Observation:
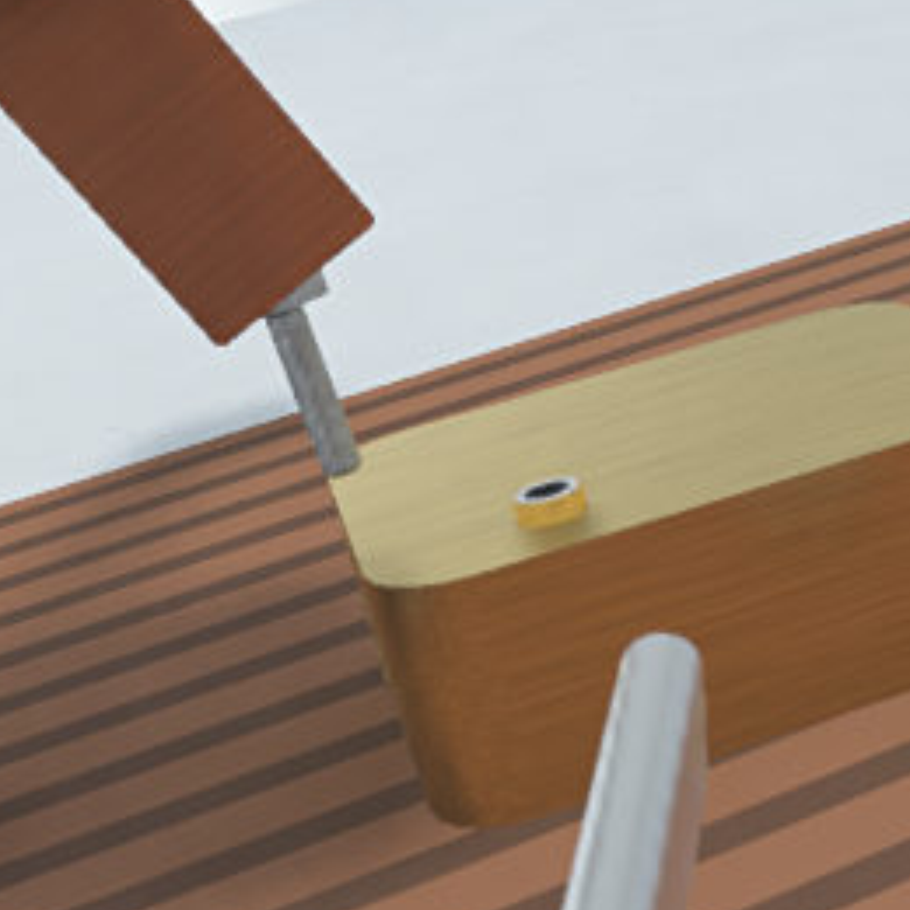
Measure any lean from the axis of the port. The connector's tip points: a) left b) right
b
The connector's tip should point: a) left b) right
a
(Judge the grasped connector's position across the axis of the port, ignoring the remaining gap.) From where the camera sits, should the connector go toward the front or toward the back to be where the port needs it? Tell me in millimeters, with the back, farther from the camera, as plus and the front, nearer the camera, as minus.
-14.3 mm
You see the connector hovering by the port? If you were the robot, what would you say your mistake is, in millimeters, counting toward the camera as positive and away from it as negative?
-14.3 mm
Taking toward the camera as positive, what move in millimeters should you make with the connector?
14.3 mm
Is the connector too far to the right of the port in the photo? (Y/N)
N
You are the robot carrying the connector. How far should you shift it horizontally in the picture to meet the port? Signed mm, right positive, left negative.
+18.5 mm
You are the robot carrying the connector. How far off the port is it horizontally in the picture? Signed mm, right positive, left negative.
-18.5 mm
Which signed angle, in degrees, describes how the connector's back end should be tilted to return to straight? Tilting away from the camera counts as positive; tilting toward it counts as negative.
-6.0°
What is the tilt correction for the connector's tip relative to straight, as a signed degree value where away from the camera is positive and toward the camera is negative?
+6.0°
